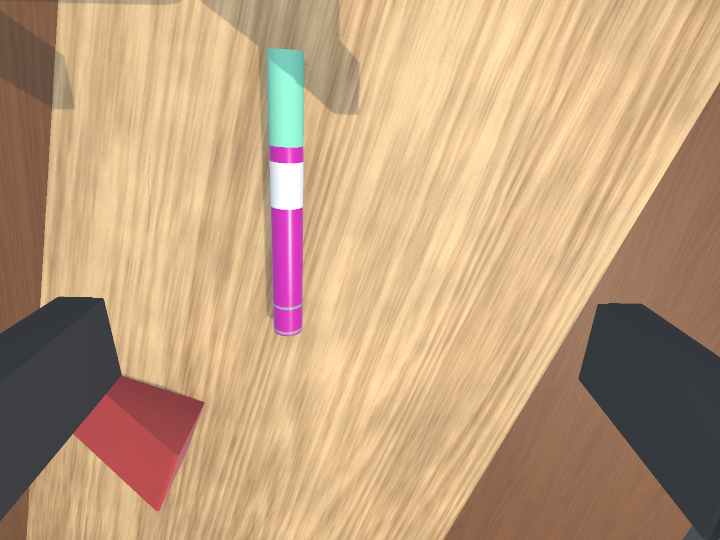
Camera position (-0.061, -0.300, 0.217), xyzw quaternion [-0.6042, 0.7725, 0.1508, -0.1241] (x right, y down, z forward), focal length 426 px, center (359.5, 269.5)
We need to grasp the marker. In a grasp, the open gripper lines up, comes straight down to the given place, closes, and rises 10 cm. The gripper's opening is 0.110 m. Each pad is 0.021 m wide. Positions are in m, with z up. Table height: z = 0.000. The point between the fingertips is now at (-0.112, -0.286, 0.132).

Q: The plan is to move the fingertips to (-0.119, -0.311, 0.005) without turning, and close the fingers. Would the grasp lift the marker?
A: No.

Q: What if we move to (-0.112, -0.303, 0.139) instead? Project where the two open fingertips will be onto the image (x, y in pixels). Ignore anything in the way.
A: (172, 337) and (682, 342)

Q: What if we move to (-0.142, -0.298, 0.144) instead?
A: (192, 461) and (667, 464)

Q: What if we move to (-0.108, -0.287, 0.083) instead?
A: (187, 249) and (515, 253)
